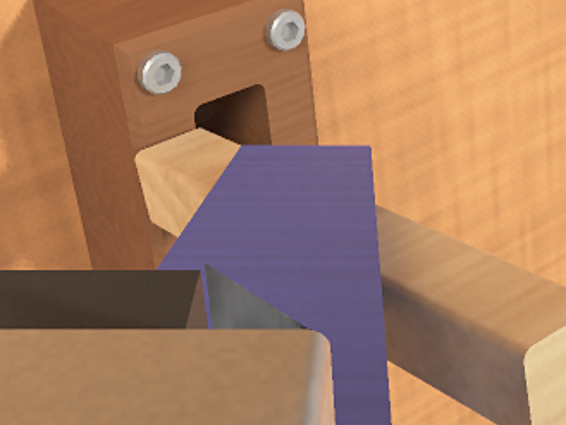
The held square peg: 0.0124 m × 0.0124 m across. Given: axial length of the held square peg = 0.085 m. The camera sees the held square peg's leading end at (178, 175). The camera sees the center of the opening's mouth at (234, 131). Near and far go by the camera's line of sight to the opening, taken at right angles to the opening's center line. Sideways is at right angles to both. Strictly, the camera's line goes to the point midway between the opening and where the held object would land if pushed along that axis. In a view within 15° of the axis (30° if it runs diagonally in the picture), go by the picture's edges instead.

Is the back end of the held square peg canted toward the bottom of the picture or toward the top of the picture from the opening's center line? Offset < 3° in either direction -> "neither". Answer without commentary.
Up

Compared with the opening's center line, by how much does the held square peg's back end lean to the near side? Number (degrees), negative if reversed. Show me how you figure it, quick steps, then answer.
Leading end at (178, 175)
50 mm back along its center line: (369, 272)
If it were straight, that would be at (374, 317)
The difference has a component of 26.4 px to the near side
At about 5.36 px/mm, that's 26.4 / 5.36 = 4.9 mm
Its back end leans asin(4.9 / 50) = 6° that way, so its leading end points to the far side
=> +6

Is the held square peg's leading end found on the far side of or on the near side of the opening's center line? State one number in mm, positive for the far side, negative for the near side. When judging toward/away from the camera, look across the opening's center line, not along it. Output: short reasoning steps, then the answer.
Leading end at (178, 175), opening at (234, 131)
Gap along the axis ≈ 2.4 mm
Pushed straight in, it lands at (170, 170)
Its miss has a component of 29.3 px to the near side
Scale that way ≈ 5.08 px/mm
Offset = 29.3 / 5.08 = 5.8 mm
=> -5.8

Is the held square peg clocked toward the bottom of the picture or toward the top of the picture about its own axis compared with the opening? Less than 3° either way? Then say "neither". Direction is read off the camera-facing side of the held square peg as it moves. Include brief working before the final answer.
Across its leading end, its midline runs from (142, 190) to (213, 161)
Matched to the opening, that would run from (142, 190) to (213, 162)
So it's rolled about 1° toward the bottom of the picture
=> neither

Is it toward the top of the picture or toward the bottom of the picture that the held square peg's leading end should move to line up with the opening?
Up

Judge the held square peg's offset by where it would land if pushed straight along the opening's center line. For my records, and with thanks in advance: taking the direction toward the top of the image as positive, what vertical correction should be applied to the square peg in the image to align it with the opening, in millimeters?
+10.7 mm

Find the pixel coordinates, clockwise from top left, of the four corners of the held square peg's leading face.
(133, 153), (204, 125), (221, 196), (152, 226)

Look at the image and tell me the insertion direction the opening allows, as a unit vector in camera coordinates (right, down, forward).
[-0.64, -0.36, 0.68]

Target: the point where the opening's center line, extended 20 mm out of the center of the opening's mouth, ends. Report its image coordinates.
(304, 175)

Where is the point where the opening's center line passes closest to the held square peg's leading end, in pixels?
(242, 136)
